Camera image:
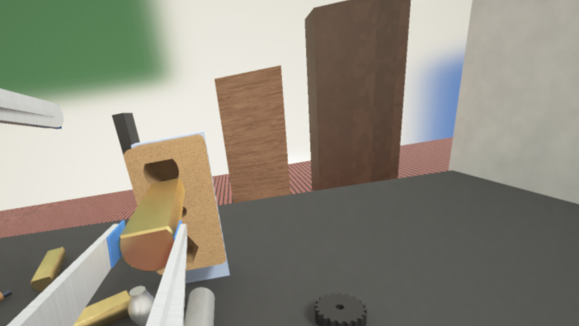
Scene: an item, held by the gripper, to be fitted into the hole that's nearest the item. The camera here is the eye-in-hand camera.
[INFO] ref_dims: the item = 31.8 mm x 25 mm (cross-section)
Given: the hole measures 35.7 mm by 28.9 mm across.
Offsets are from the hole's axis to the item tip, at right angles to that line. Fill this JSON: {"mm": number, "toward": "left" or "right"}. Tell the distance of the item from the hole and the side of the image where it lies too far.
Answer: {"mm": 8.2, "toward": "right"}

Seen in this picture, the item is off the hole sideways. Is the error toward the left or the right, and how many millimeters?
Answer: Toward the right, 8.2 mm

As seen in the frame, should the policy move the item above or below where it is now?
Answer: Above

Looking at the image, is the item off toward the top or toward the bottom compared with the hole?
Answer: It's off toward the bottom of the image.

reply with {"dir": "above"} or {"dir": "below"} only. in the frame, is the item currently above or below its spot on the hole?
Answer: {"dir": "below"}
